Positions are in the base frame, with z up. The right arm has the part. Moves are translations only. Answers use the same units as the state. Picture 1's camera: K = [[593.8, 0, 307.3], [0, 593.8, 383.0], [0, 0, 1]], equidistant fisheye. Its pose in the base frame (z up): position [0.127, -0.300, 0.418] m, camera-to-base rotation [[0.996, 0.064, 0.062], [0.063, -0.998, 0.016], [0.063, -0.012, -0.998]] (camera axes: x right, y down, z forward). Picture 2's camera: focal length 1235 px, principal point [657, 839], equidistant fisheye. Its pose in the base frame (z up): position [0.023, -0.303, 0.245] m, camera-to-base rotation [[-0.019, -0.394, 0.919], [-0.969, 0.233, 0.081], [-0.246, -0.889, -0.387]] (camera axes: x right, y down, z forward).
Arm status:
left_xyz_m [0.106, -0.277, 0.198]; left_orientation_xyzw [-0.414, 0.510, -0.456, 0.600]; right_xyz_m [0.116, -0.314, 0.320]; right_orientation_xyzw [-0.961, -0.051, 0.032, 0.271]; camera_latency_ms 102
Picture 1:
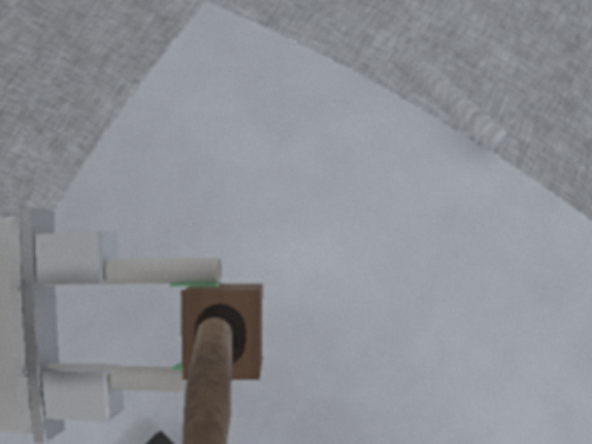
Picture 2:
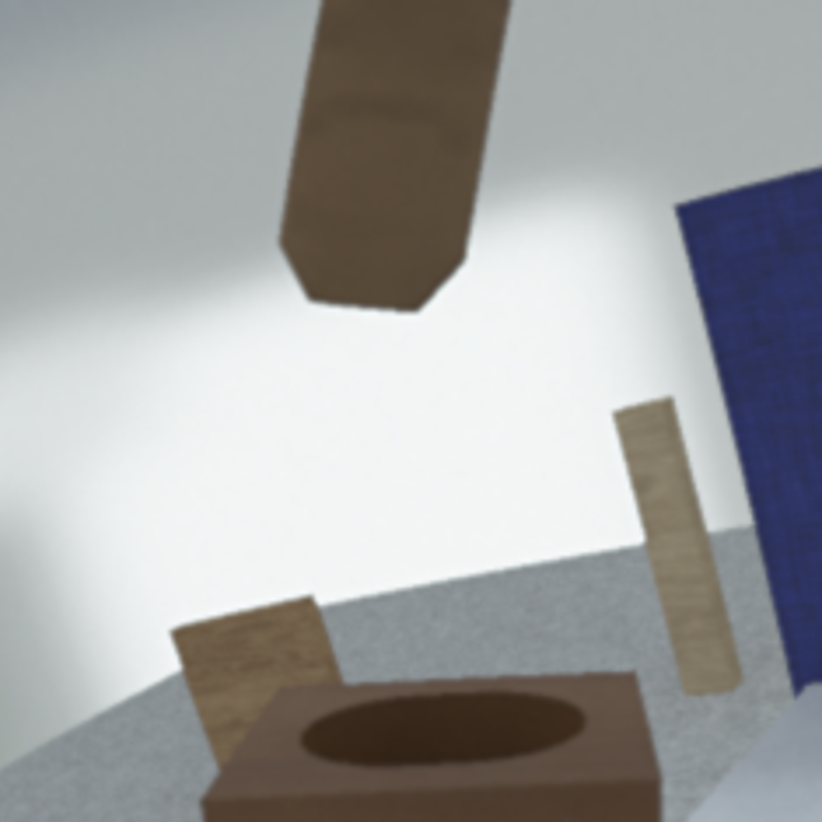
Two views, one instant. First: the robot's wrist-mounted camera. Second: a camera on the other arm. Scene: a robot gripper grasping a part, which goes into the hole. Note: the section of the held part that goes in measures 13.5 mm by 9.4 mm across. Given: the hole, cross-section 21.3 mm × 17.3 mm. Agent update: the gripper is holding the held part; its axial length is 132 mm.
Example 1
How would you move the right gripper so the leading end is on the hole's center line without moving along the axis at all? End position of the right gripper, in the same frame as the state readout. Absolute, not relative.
[0.114, -0.318, 0.319]
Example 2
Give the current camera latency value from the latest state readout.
102 ms
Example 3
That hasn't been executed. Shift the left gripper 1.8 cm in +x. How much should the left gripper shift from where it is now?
[0.018, 0.000, 0.000]
